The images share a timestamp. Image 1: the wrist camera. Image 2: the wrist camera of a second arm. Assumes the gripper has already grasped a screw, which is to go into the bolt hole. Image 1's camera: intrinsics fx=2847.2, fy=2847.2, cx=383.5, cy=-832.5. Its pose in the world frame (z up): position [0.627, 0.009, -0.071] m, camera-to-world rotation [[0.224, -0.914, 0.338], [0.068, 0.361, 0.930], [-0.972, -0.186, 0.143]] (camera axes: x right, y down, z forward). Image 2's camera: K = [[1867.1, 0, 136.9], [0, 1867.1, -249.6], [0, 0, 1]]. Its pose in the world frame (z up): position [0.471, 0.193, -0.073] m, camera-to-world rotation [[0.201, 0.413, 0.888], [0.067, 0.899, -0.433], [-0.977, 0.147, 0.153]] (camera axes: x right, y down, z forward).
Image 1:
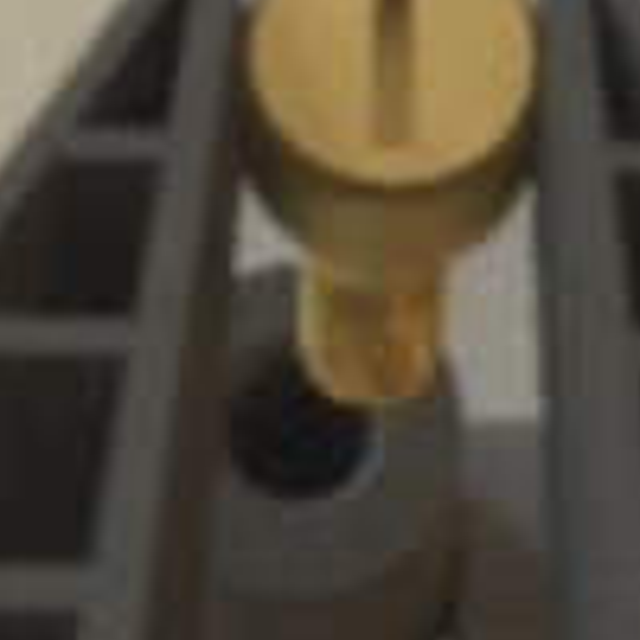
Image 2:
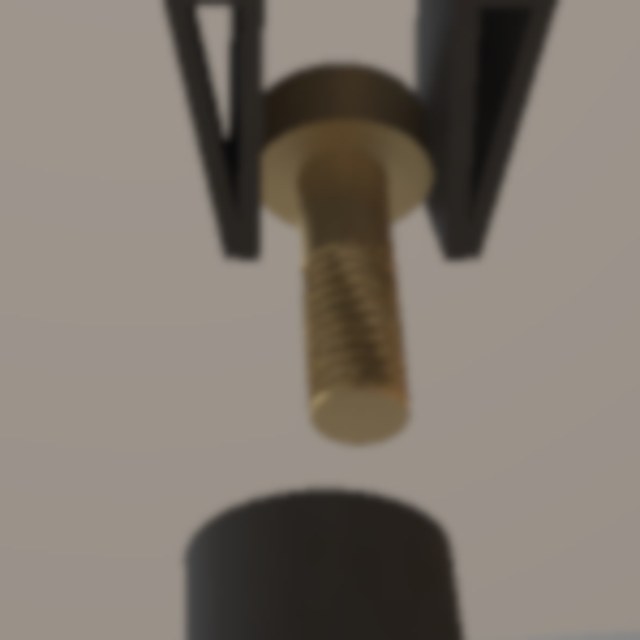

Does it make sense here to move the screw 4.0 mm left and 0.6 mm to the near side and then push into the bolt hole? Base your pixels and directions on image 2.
Yes. It's already straight, so go ahead.
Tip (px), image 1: (370, 338)
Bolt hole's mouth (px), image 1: (299, 421)
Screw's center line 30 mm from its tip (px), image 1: (392, 51)
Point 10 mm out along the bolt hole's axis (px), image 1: (297, 347)
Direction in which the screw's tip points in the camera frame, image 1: [-0.04, 0.74, 0.67]
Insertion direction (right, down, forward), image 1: [-0.01, 0.72, 0.70]
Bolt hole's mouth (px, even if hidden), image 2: (317, 557)
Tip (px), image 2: (360, 419)
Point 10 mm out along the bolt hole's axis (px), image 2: (307, 429)
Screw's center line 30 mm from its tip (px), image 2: (337, 115)
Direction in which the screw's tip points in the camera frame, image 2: [-0.03, 0.61, -0.79]
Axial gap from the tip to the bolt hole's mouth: 10.9 mm
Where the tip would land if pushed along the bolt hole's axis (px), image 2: (374, 559)
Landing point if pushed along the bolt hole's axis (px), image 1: (369, 420)
